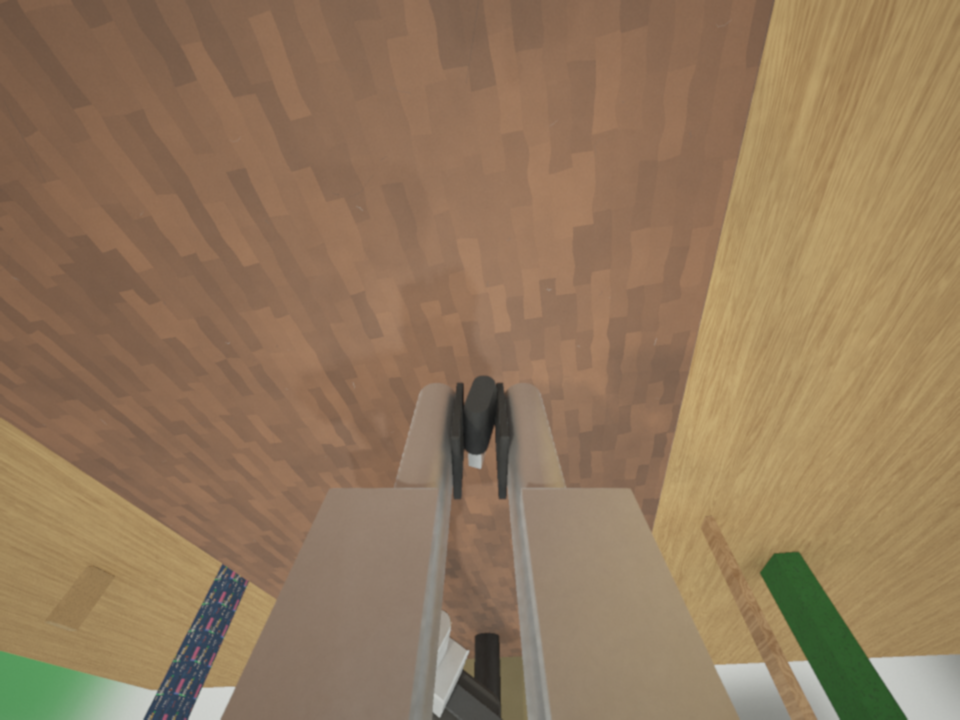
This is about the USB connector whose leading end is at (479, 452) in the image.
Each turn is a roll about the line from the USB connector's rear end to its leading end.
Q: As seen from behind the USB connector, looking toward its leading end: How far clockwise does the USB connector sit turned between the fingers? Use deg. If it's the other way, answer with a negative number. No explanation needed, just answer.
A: 16
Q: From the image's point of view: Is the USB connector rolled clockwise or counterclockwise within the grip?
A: Clockwise
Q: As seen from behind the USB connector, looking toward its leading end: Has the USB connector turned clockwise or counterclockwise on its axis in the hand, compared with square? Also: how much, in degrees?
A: 16° clockwise
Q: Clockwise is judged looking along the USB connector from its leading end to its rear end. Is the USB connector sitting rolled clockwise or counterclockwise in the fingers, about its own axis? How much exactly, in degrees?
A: 16° counterclockwise
